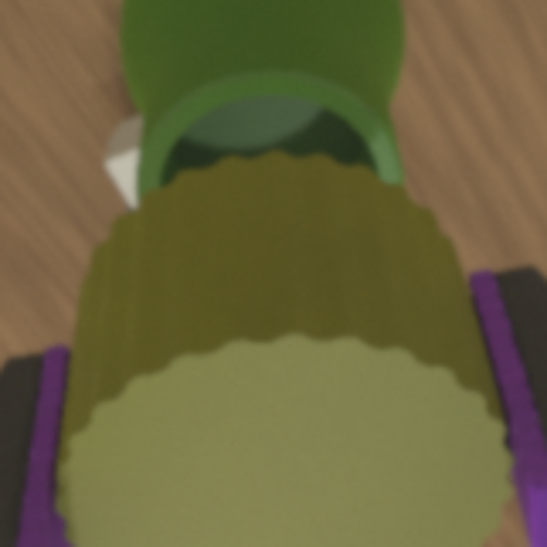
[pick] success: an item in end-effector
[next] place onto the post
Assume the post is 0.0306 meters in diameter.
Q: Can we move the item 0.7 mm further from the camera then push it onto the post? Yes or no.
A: Yes. It's already straight, so go ahead.
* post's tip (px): (269, 192)
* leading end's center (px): (272, 314)
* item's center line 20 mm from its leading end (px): (283, 463)
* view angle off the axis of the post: 33°
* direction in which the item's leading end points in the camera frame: [0.03, -0.42, 0.91]
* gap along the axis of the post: 23.1 mm
